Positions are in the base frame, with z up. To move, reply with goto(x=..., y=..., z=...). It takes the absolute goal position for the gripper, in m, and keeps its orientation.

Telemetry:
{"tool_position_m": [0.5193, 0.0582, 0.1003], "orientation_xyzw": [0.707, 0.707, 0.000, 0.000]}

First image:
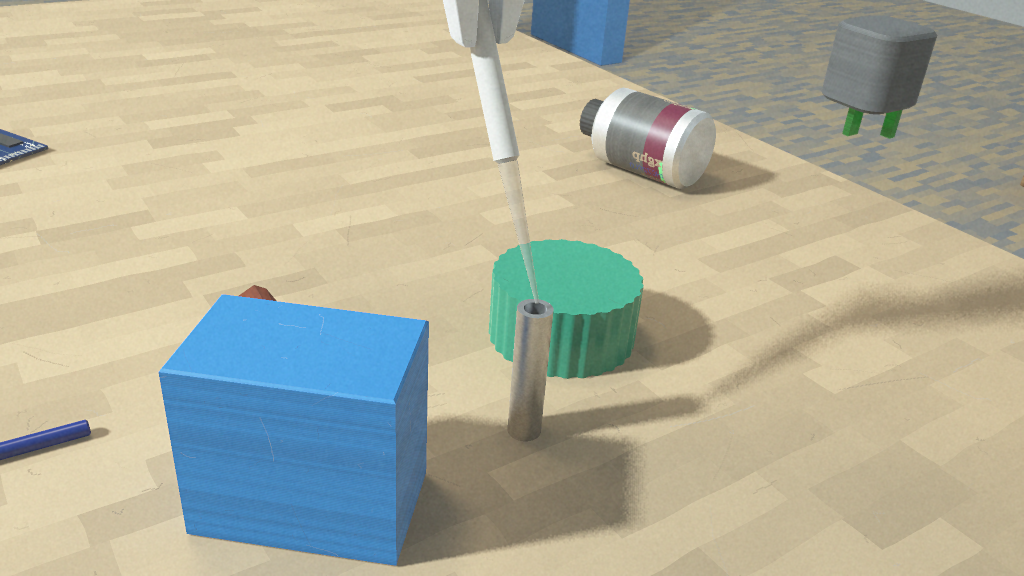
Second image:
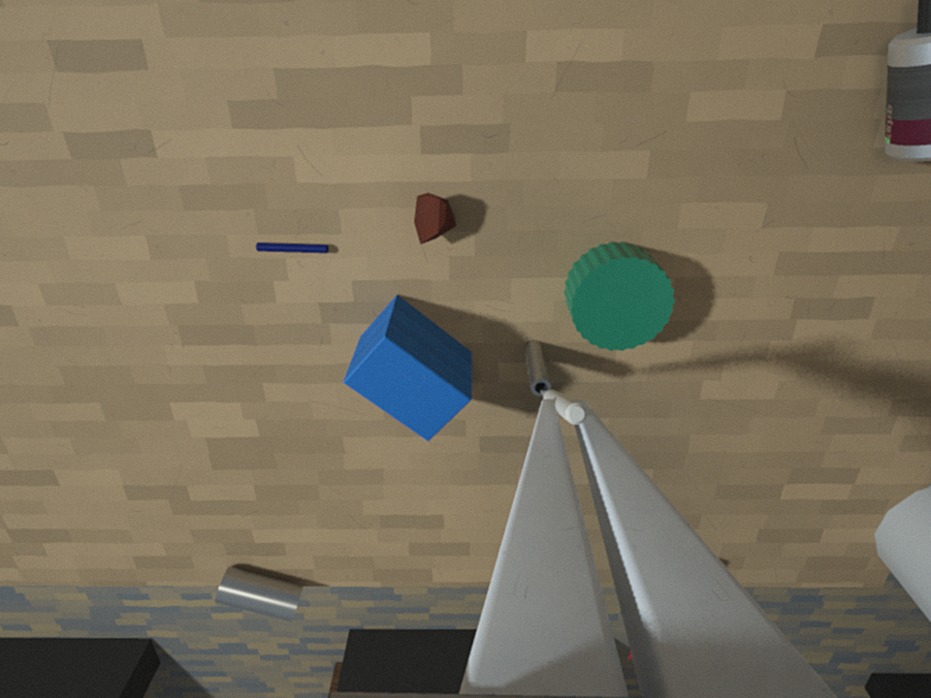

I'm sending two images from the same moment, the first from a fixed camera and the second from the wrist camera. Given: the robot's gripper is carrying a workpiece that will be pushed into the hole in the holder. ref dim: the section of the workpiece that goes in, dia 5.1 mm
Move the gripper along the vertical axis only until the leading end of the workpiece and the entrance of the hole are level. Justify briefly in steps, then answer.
Now at [0.5193, 0.0582, 0.1003]
Move by [0.0000, 0.0000, -0.0019]
x: 0.5193 + 0.0000 = 0.5193
y: 0.0582 + 0.0000 = 0.0582
z: 0.1003 - 0.0019 = 0.0984
Answer: goto(x=0.5193, y=0.0582, z=0.0984)
